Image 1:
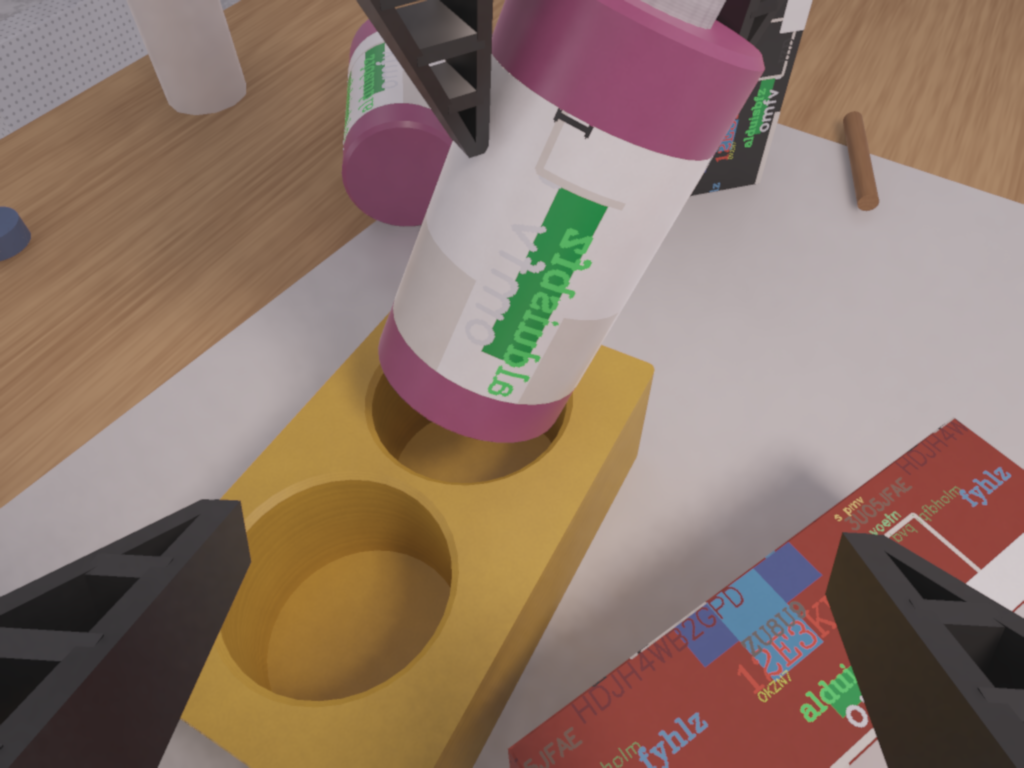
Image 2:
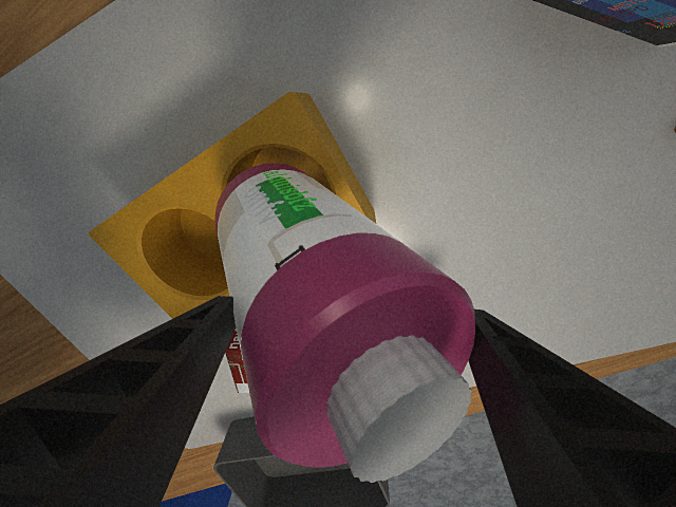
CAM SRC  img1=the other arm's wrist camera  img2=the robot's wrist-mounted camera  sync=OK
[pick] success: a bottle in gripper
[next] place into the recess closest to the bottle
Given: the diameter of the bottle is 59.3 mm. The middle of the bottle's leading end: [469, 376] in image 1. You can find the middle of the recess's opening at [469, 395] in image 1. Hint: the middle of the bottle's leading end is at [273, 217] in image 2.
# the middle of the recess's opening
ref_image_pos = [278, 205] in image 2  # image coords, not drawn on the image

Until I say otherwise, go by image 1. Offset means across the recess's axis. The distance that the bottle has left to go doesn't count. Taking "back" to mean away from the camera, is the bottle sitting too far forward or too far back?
too far forward
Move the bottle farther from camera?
Yes
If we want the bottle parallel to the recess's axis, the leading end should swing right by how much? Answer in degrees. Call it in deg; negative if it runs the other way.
25
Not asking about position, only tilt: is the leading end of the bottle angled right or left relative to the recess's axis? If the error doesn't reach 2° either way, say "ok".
left
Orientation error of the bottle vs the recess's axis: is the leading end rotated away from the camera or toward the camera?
toward
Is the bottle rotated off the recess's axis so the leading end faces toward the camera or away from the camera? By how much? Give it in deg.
10° toward
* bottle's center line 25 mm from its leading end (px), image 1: [500, 313]
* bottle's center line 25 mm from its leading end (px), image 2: [285, 235]
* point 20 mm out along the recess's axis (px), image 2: [269, 217]
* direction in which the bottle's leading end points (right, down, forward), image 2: [-0.40, -0.43, 0.81]
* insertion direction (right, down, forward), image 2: [0.06, -0.44, 0.89]
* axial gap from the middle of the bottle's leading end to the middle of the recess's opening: 12.7 mm
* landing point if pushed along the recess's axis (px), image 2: [278, 209]
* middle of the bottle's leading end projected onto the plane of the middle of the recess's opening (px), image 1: [472, 401]
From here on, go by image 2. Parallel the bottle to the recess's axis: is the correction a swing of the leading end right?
yes
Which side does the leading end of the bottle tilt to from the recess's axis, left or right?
left
